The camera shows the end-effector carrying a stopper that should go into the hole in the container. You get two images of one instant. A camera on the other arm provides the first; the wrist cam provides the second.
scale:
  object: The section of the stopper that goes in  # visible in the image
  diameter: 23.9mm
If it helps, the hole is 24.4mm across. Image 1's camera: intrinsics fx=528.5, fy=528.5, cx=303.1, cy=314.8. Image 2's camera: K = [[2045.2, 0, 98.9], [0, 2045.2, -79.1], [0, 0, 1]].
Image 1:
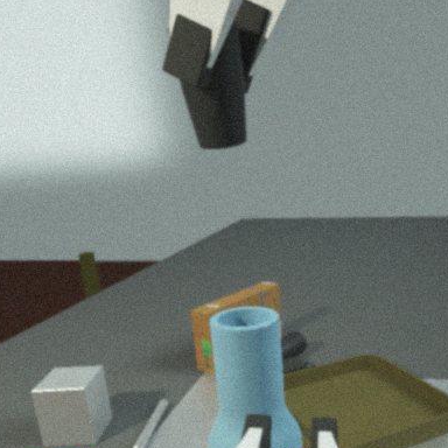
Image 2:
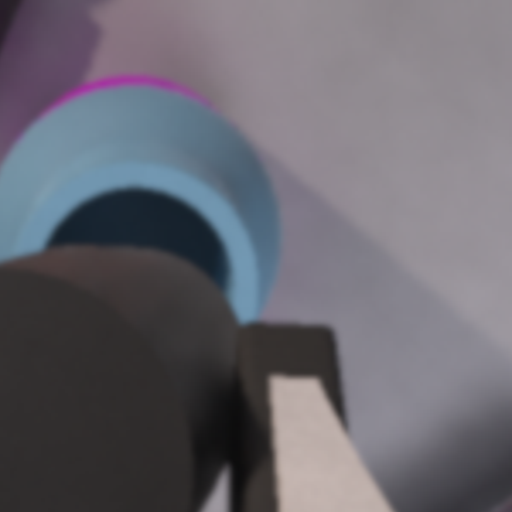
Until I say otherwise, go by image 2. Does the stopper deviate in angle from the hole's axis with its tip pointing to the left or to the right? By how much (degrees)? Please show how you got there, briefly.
Tip at [137, 361]
30 mm back along its center line: [50, 426]
If it were straight, that would be at [139, 428]
The difference has a component of 89.1 px to the left
At about 14.03 px/mm, that's 89.1 / 14.03 = 6.4 mm
Its back end leans asin(6.4 / 30) = 12° that way, so its tip points to the right
Answer: 12 degrees right
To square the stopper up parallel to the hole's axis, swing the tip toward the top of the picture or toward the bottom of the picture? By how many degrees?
0 degrees
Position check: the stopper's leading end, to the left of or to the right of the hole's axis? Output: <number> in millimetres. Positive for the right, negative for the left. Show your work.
Tip at [137, 361], hole at [134, 286]
Gap along the axis ≈ 74.6 mm
Pushed straight in, it lands at [135, 263]
Its miss has a component of 0.3 px to the right
Scale that way ≈ 8.19 px/mm
Offset = 0.3 / 8.19 = 0.0 mm
Answer: 0.0
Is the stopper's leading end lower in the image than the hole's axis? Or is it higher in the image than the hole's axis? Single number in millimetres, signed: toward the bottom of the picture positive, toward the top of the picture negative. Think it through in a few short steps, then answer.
Tip at [137, 361], hole at [134, 286]
Gap along the axis ≈ 74.6 mm
Pushed straight in, it lands at [135, 263]
Its miss has a component of 22.8 px toward the top of the picture
Scale that way ≈ 8.26 px/mm
Offset = 22.8 / 8.26 = 2.8 mm
Answer: -2.8
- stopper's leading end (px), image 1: [223, 143]
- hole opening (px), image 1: [244, 317]
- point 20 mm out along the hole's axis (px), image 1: [240, 274]
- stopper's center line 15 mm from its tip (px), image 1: [216, 104]
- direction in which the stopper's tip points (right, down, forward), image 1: [0.10, 0.85, 0.51]
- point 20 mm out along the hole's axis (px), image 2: [135, 308]
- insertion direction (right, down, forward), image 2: [0.01, 0.06, 1.00]
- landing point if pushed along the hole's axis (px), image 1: [238, 317]
